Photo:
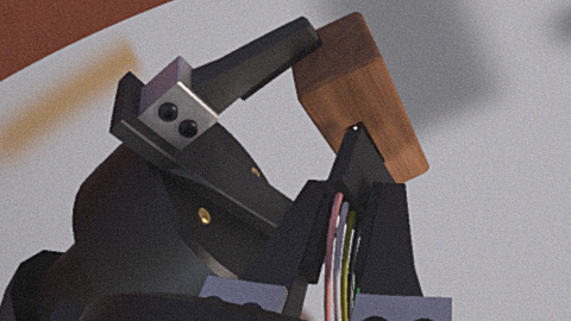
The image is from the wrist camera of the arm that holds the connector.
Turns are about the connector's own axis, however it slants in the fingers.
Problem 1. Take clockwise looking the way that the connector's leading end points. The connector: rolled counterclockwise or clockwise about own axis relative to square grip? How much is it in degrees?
counterclockwise, 23°

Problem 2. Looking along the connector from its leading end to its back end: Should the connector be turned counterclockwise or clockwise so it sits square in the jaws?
counterclockwise

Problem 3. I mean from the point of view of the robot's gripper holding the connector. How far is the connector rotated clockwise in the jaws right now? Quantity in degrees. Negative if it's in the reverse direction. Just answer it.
-23
